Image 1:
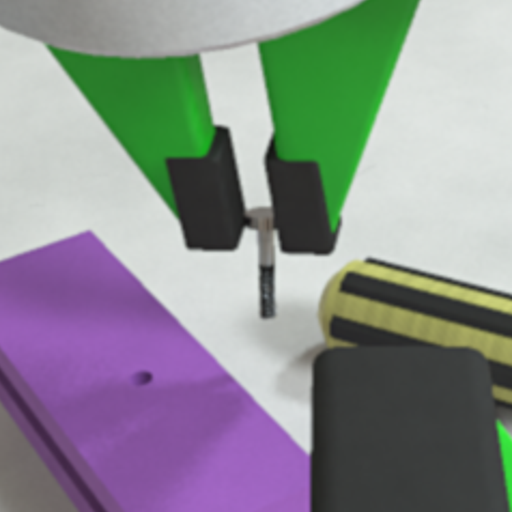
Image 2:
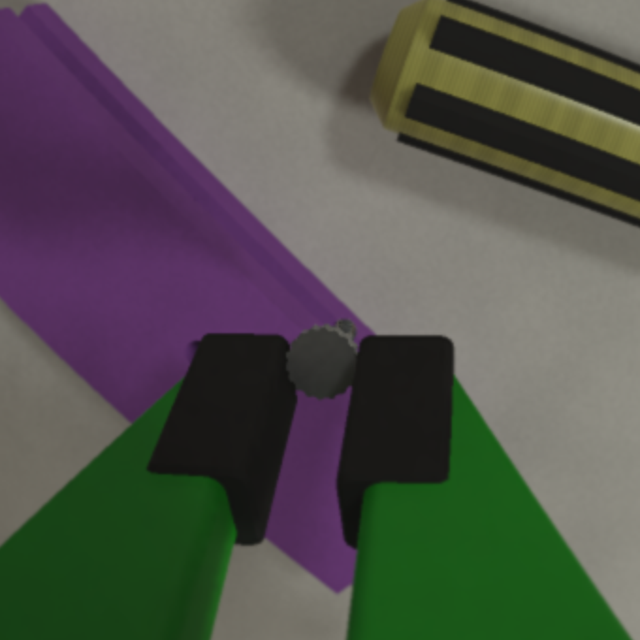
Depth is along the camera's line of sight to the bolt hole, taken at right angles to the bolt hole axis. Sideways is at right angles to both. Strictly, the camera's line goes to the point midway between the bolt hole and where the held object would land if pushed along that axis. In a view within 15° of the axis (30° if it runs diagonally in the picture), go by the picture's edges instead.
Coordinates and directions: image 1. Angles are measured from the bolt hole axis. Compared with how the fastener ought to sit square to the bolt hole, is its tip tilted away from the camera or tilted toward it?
Toward it
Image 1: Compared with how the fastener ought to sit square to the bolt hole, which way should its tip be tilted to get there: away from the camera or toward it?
Away from the camera
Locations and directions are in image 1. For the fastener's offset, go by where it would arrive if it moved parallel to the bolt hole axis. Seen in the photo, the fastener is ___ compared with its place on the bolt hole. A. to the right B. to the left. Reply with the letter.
A
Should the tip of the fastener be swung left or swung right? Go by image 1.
It should be swung right.
